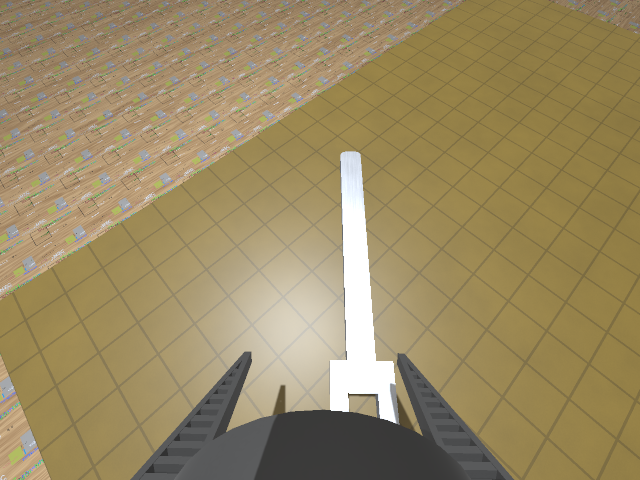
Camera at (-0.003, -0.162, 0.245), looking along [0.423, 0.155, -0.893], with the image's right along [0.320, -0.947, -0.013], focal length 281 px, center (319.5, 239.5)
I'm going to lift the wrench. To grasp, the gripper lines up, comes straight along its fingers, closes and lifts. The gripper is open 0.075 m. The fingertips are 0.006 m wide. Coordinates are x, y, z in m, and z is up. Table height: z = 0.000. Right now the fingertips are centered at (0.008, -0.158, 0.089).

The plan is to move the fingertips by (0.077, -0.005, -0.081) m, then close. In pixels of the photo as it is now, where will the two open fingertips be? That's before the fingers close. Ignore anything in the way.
(314, 277) and (399, 278)

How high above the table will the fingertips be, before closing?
0.008 m

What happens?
It's held firmly, and lifts cleanly.

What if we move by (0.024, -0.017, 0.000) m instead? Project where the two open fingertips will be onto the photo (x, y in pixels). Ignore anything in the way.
(298, 321) and (437, 323)

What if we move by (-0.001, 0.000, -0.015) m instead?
(257, 359) and (390, 361)

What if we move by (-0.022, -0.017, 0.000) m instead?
(264, 415) and (423, 418)

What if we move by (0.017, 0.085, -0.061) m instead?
(179, 303) and (274, 304)

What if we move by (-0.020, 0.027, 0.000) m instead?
(186, 379) and (336, 381)

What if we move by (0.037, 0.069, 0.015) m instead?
(161, 245) and (295, 246)

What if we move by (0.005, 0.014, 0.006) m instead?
(228, 336) and (374, 338)
